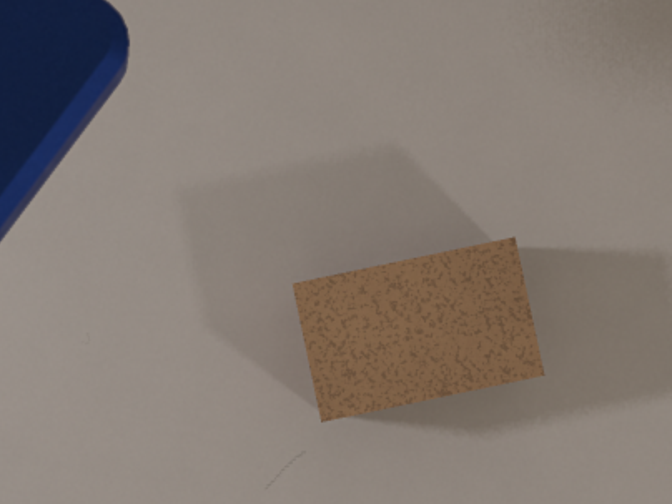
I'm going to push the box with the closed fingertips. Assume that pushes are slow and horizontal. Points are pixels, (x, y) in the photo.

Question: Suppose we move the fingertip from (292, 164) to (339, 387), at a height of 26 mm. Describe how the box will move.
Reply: It slides, and turns counterclockwise by about 50° (seen from above).
